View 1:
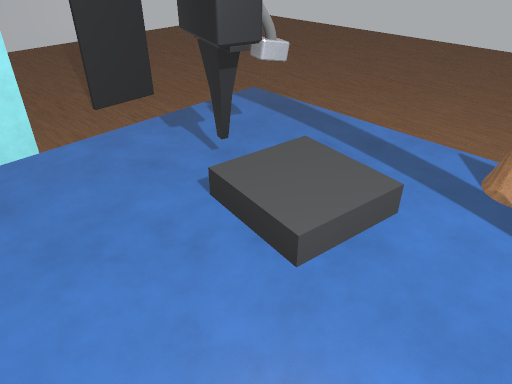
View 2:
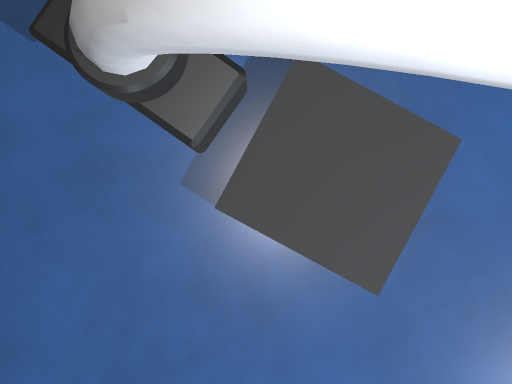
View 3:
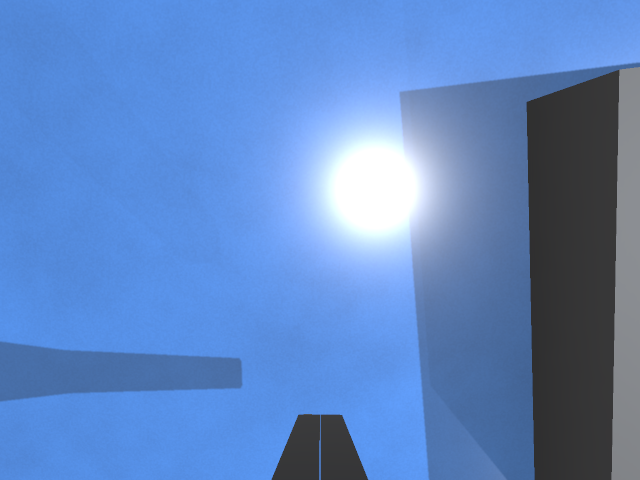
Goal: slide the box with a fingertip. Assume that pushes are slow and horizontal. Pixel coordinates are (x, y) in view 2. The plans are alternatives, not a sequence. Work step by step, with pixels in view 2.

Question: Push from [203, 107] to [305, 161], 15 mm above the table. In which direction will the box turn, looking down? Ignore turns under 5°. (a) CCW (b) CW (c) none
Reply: Center of mass: [335, 174]
Looking along the push, its line passes 3 mm right of the center of mass.
That leaves almost no lever to turn it.
Answer: c

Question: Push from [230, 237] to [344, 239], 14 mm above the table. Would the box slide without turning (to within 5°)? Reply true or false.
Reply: Center of mass: [335, 174]
Looking along the push, its line passes 53 mm right of the center of mass.
Pushing on the right turns it counterclockwise.
Answer: false

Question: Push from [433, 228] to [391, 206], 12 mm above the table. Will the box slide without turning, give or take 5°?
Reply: Center of mass: [335, 174]
Looking along the push, its line passes 1 mm left of the center of mass.
That leaves almost no lever to turn it.
Answer: Yes

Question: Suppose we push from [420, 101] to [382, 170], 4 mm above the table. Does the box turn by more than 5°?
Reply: Center of mass: [335, 174]
Looking along the push, its line passes 35 mm left of the center of mass.
Pushing on the left turns it clockwise.
Answer: Yes

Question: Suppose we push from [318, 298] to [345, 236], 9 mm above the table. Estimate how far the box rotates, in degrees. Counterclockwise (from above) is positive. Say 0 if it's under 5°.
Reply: Center of mass: [335, 174]
Looking along the push, its line passes 29 mm right of the center of mass.
Pushing on the right turns it counterclockwise.
Answer: 7
